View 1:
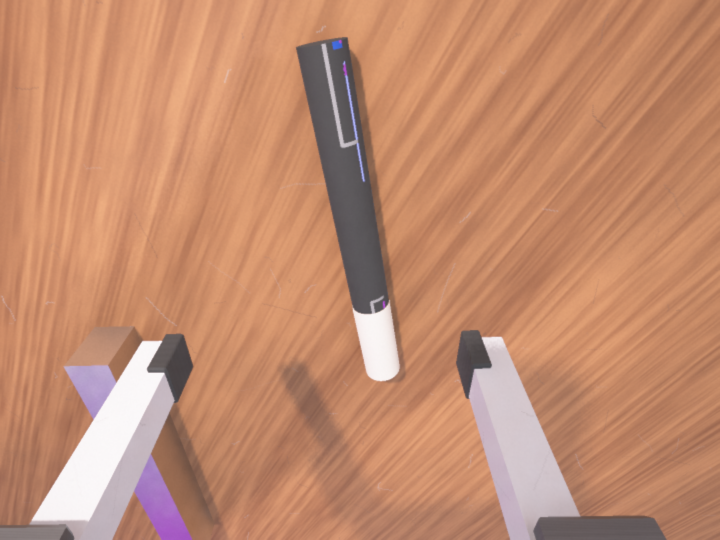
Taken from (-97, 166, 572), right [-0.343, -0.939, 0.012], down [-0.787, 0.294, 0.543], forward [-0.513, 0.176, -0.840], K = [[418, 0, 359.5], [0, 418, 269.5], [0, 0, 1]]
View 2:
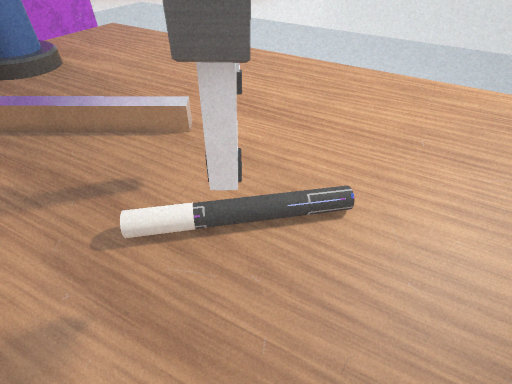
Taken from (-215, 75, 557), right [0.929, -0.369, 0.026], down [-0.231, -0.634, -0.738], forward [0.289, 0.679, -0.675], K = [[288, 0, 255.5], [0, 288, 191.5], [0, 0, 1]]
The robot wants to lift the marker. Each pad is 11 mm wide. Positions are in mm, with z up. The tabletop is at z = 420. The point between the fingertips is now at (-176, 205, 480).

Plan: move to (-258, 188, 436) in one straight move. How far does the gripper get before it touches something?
All the way

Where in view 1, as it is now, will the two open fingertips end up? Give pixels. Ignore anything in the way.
(346, 395) and (512, 393)

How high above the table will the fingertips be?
16 mm
